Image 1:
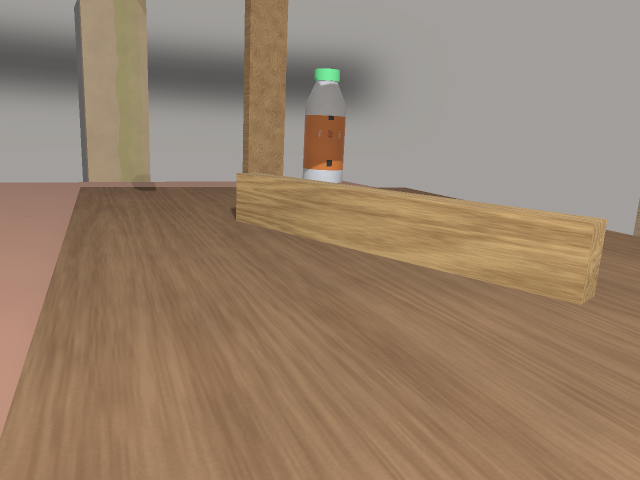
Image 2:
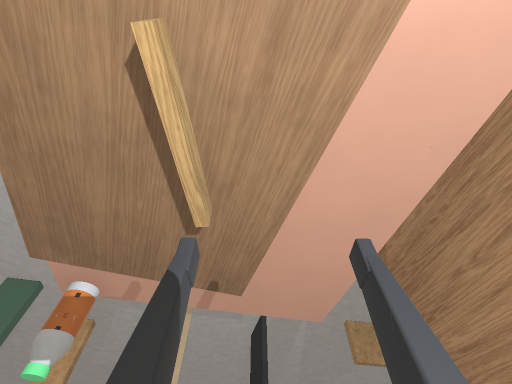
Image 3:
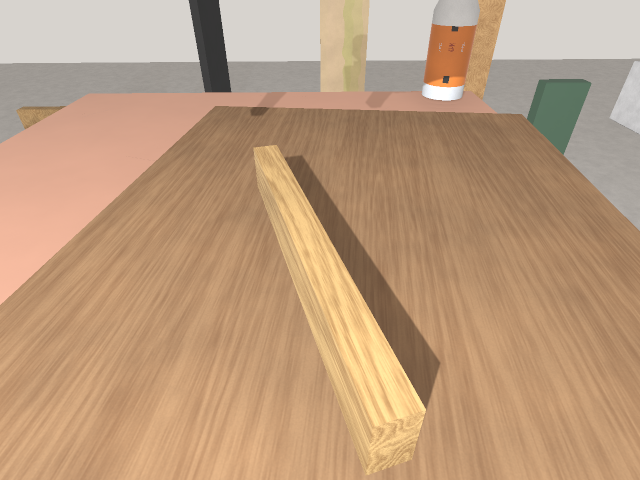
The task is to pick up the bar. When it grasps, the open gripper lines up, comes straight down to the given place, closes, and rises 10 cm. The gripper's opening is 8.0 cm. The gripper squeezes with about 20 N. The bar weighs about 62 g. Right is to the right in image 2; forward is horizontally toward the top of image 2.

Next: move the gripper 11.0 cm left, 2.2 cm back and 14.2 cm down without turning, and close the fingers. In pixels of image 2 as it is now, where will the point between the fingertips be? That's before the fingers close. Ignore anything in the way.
(159, 151)

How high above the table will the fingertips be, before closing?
1.5 cm

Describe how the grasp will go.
It's held firmly, and lifts cleanly.

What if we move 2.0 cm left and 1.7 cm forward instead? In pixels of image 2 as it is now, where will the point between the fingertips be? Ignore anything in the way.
(235, 223)

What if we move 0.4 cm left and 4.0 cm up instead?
(269, 326)

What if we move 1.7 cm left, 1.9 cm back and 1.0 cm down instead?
(244, 254)

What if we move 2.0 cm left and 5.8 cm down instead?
(242, 182)

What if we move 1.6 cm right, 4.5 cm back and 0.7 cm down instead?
(296, 284)

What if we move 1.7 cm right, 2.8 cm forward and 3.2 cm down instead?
(305, 168)

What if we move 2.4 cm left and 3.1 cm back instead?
(232, 281)

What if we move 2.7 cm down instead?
(272, 211)
